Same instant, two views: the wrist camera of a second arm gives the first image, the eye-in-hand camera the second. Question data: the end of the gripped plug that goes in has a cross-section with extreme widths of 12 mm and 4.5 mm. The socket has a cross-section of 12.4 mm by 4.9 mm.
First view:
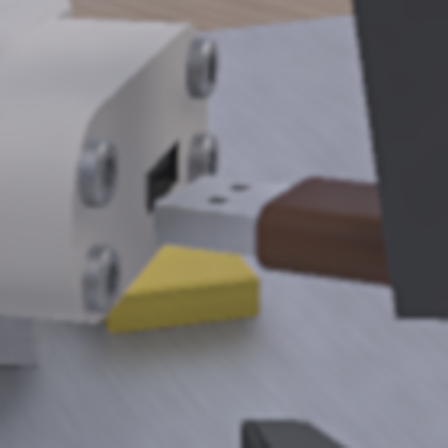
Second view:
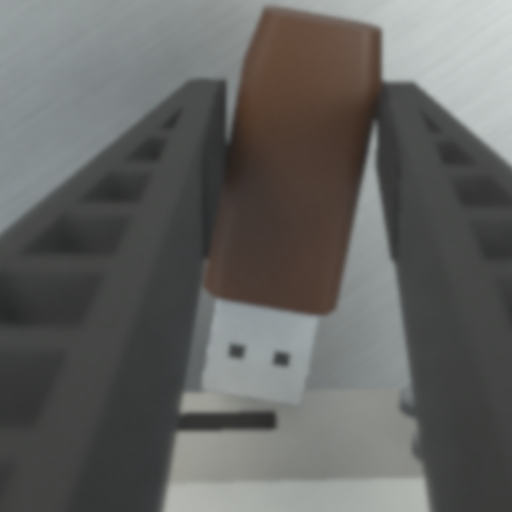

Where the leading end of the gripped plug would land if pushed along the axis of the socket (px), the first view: [154, 206]
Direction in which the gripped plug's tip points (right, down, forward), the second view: [-0.19, 0.96, 0.20]
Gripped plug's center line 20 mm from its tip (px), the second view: [281, 233]
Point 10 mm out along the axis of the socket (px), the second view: [223, 341]
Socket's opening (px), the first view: [163, 177]
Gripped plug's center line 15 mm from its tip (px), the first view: [311, 225]
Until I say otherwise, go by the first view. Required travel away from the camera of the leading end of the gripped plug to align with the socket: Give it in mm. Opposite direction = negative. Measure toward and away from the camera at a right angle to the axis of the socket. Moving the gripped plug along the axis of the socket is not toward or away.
2.3
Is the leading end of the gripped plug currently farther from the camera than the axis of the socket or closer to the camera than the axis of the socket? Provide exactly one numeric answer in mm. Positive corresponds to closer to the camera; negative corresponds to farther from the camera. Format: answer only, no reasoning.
2.3
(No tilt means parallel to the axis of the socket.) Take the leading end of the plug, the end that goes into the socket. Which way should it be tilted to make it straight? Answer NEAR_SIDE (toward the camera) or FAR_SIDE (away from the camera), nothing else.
NEAR_SIDE
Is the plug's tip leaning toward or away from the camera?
It's leaning away from the camera.
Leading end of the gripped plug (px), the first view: [179, 208]
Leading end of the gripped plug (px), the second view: [251, 391]
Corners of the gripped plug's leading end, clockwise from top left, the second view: [203, 374], [301, 391], [300, 408], [200, 391]
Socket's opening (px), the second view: [223, 421]
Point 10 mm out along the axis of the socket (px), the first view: [254, 183]
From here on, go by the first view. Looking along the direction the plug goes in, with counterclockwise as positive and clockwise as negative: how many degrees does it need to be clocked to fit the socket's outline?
3°
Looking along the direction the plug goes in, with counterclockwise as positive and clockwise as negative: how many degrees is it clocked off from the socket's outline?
-3°
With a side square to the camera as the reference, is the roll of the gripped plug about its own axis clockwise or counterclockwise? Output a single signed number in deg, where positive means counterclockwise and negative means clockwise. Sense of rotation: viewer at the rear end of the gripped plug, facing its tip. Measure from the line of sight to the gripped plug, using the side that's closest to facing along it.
18
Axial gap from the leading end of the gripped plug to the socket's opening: 2.7 mm
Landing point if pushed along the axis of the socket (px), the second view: [251, 411]
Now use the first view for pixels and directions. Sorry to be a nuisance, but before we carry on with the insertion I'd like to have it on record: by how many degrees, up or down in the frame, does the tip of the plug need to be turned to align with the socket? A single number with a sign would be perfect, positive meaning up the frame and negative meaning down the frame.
-2°
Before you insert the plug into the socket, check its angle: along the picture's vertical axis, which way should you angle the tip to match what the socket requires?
Down
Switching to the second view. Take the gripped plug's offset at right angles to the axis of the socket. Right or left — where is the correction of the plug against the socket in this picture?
Left
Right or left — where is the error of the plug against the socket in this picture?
Right
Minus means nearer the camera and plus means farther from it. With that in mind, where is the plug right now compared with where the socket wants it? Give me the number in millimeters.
+2.2 mm
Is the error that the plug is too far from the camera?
Yes
